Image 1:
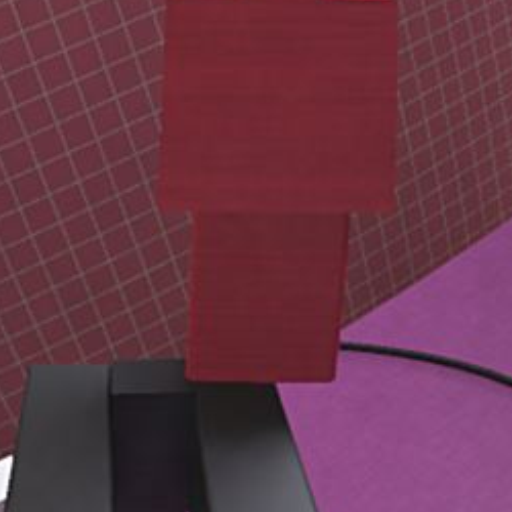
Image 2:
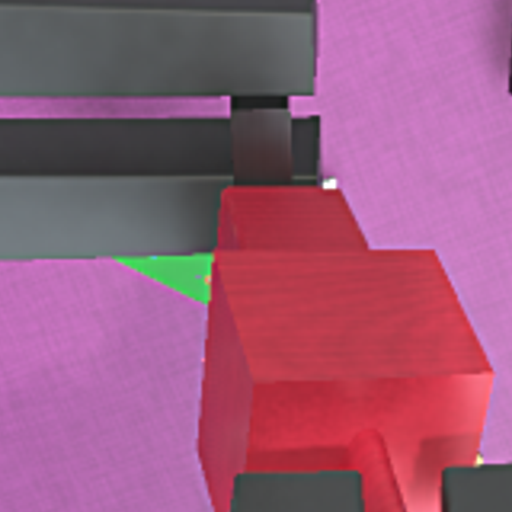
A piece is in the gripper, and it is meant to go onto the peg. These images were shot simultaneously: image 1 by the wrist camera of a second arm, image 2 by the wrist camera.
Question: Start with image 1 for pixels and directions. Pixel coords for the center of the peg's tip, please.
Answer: (152, 375)
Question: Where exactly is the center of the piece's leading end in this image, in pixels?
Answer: (258, 356)
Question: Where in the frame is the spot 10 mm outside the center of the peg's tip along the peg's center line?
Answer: (154, 297)
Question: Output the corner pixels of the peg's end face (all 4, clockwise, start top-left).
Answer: (110, 359), (190, 357), (196, 391), (111, 393)
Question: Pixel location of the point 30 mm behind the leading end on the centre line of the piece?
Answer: (272, 79)
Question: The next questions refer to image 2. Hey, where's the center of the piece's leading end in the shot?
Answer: (276, 251)
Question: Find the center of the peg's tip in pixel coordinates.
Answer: (261, 148)
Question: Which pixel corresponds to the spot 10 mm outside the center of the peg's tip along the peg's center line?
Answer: (261, 192)
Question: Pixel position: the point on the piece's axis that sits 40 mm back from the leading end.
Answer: (364, 492)
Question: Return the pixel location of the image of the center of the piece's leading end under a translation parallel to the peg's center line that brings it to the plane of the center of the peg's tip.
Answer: (276, 246)
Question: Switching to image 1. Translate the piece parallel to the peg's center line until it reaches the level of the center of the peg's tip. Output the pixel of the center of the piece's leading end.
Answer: (257, 365)
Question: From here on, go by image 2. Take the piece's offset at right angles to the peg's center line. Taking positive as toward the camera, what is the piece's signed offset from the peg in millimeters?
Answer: -11 mm
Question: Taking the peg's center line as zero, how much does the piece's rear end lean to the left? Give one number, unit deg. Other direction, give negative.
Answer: -10
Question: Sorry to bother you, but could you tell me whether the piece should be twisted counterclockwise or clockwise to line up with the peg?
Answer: Counterclockwise
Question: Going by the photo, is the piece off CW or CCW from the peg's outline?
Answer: It's off 7° CW.
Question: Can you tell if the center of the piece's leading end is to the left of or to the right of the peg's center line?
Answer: right
